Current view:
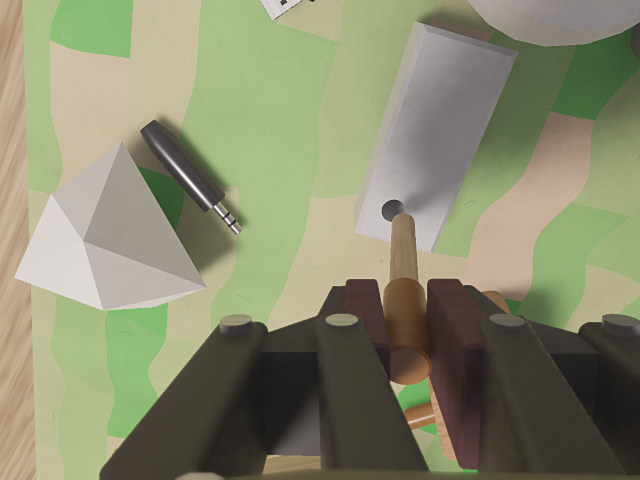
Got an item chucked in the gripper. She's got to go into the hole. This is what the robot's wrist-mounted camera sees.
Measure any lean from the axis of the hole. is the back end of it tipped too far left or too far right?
left
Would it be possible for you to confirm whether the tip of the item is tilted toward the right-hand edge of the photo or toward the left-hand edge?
It is tilted toward the right-hand edge.
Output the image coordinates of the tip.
(403, 223)
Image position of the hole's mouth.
(393, 210)
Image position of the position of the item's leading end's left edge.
(391, 225)
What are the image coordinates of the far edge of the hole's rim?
(395, 221)
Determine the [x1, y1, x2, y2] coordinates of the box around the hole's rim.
[381, 199, 405, 222]
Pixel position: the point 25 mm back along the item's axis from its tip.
(403, 266)
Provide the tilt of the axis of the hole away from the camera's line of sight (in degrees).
23.3
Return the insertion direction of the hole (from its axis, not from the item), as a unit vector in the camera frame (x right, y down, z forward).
[0.07, -0.45, 0.89]
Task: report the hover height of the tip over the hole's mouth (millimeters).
11
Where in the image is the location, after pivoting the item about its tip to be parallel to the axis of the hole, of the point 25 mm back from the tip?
(411, 267)
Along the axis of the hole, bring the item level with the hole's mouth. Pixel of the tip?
(400, 209)
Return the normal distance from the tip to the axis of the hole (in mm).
2
